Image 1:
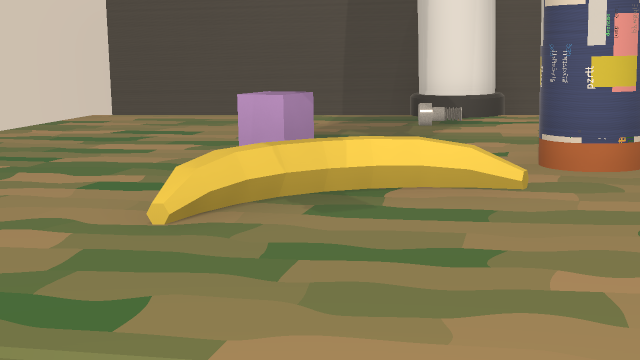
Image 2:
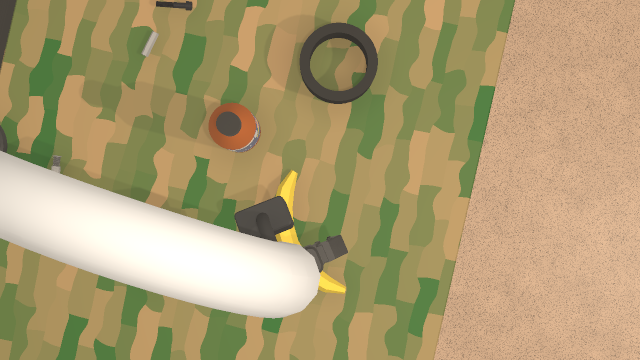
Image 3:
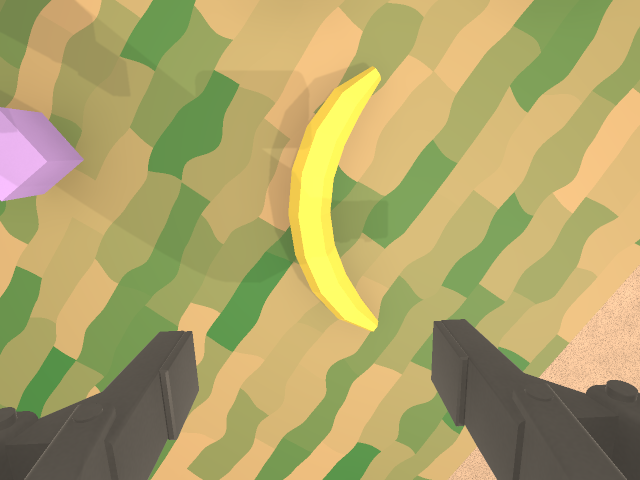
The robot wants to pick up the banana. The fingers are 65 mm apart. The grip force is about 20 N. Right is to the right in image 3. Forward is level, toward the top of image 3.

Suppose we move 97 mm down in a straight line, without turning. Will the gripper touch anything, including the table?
No
